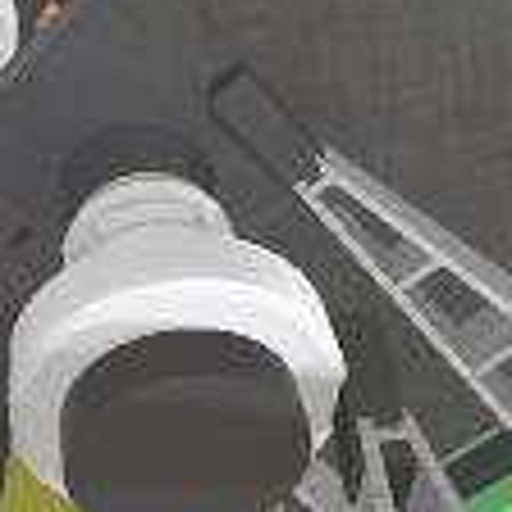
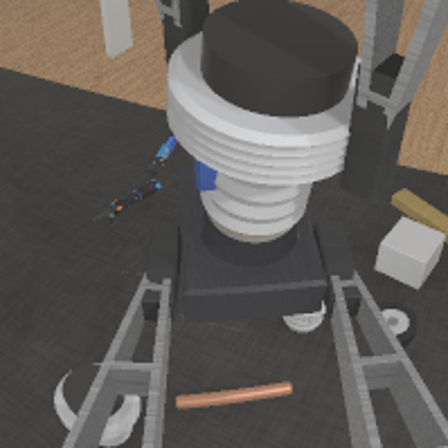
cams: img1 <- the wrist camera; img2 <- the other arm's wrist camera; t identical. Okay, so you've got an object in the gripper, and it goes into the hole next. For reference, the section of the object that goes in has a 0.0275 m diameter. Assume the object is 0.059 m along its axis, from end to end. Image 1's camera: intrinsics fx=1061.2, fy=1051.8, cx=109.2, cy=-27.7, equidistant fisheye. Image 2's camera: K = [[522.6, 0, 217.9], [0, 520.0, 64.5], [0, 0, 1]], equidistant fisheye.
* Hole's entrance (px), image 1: (137, 192)
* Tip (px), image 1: (145, 231)
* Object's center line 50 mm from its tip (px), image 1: (180, 419)
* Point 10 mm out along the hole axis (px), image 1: (137, 220)
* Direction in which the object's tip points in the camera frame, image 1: [-0.07, -0.35, 0.93]
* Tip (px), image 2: (251, 207)
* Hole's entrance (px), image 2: (249, 227)
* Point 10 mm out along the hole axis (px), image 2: (250, 205)
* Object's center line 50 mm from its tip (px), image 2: (275, 68)
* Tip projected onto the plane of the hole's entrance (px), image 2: (250, 232)
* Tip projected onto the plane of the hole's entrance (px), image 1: (145, 199)
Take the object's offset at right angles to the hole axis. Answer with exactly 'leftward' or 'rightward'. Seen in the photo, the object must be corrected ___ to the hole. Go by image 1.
leftward
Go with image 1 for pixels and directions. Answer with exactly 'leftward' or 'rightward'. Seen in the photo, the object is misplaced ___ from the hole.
rightward
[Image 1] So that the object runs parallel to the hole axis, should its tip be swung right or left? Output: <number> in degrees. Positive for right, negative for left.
6
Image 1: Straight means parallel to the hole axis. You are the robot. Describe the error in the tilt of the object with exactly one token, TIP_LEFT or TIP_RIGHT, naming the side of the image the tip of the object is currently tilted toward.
TIP_LEFT
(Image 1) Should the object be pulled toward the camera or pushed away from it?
pulled
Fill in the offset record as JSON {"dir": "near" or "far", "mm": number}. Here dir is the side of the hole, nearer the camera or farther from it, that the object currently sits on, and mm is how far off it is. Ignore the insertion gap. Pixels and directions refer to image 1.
{"dir": "far", "mm": 1.6}
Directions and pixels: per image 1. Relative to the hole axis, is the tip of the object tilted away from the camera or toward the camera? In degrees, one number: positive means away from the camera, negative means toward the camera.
0
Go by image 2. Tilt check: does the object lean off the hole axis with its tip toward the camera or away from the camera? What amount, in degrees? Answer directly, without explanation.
Away, 4 degrees
